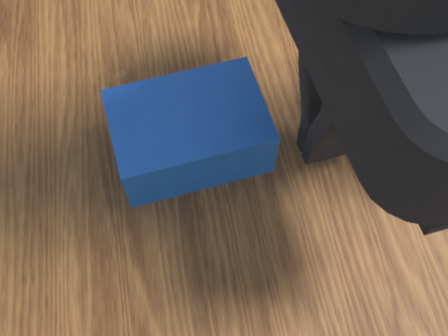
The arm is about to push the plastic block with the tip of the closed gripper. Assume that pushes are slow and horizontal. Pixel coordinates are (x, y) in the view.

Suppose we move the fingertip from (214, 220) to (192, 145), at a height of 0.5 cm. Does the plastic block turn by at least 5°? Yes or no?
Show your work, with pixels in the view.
In the view, it goes mostly up.
The center of mass is at (189, 131). Projected to the push's height, it's at (190, 142).
The push's line passes through the center of mass.
Pushing up, through the center of mass, slides it with almost no turn.
Answer: No
